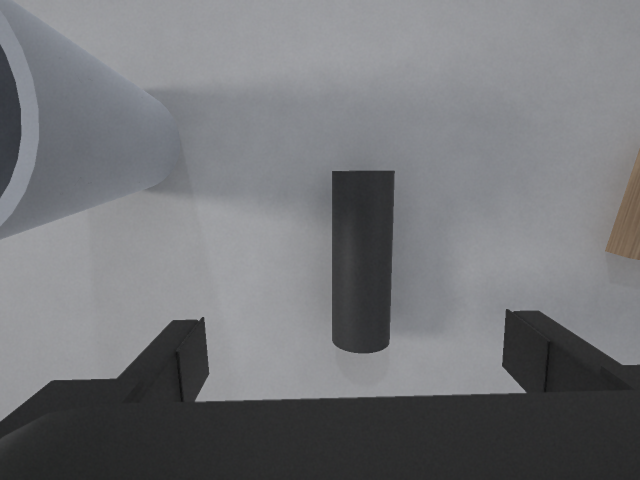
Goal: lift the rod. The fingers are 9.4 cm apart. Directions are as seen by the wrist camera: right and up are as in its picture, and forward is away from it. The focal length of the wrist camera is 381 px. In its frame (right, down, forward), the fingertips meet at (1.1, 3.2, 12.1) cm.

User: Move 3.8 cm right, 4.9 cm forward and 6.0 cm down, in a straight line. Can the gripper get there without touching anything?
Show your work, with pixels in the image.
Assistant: Path of the gripper's tip: (355, 341) to (431, 446)
Height above the table: 7.4 cm to 3.7 cm
Nothing is in the way.
Answer: Yes.
